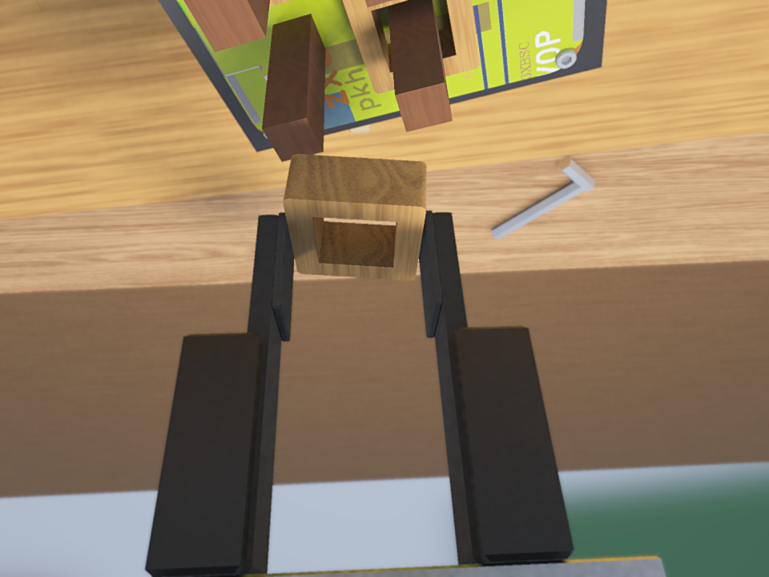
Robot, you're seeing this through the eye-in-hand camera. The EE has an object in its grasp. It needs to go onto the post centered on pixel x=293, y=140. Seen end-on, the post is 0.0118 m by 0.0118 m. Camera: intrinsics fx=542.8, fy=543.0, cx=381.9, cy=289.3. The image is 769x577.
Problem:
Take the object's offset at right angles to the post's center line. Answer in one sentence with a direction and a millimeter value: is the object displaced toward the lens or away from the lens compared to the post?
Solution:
It is displaced 7 mm away from the lens.

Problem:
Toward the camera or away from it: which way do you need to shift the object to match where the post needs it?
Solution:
Toward

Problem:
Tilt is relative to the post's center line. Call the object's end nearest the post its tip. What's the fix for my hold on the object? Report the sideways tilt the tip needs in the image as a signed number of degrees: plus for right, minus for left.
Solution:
-5°

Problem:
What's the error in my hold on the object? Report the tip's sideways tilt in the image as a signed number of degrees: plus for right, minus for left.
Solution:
5°

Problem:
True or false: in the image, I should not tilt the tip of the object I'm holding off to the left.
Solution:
False

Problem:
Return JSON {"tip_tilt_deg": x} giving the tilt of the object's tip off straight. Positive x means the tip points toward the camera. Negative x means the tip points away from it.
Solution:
{"tip_tilt_deg": 2}

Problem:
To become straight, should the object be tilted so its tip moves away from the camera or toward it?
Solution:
It should be tilted so its tip moves away from the camera.

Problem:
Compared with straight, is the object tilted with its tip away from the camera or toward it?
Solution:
It's tilted with its tip toward the camera.

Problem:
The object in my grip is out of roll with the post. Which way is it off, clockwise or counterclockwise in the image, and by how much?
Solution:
Clockwise, by 17°.

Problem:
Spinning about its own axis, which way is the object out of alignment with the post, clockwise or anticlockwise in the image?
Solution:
It's out clockwise.

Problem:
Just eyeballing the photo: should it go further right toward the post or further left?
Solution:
It should go further left.
